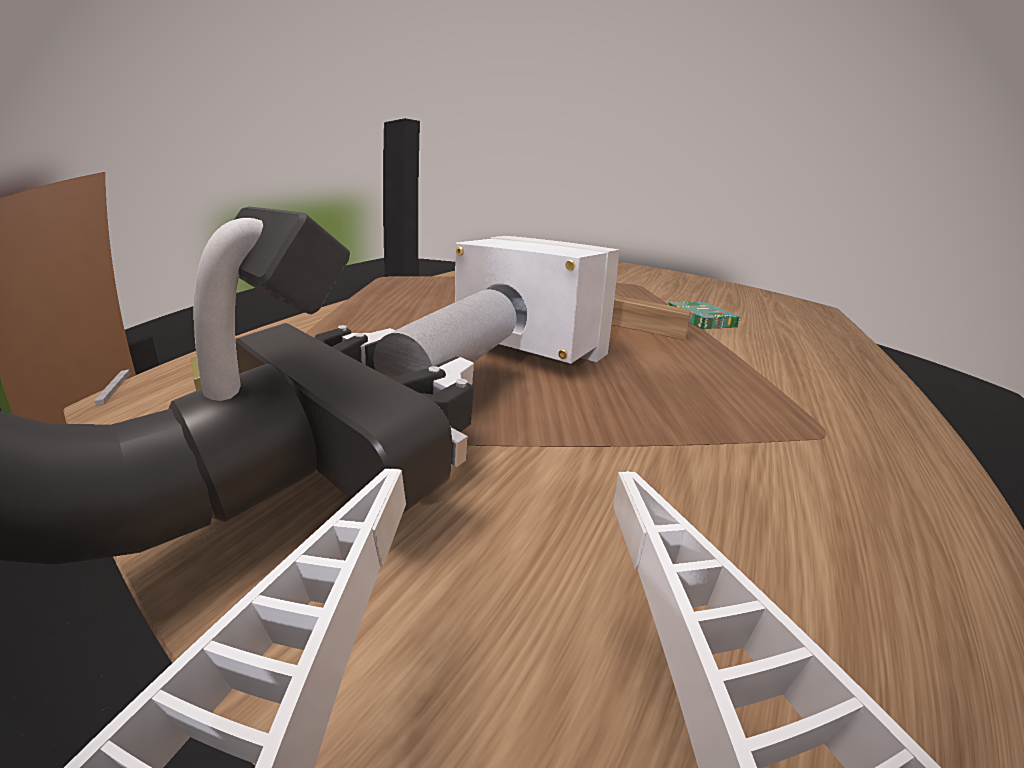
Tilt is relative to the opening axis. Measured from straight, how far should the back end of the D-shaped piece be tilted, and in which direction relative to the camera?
10°, away from the camera

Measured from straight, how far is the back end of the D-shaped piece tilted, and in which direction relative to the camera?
10°, toward the camera

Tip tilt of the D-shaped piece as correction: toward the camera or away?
As correction, the tip should be tilted 10° toward the camera.

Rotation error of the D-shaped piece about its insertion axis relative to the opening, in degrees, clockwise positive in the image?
+5

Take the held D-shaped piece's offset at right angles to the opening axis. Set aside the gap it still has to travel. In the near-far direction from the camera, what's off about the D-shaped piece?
It's too near the camera.

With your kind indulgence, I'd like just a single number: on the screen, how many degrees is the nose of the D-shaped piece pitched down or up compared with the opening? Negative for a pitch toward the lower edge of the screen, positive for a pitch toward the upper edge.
+5°

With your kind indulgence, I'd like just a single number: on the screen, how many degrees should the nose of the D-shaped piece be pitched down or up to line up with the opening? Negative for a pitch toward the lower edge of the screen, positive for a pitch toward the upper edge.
-5°
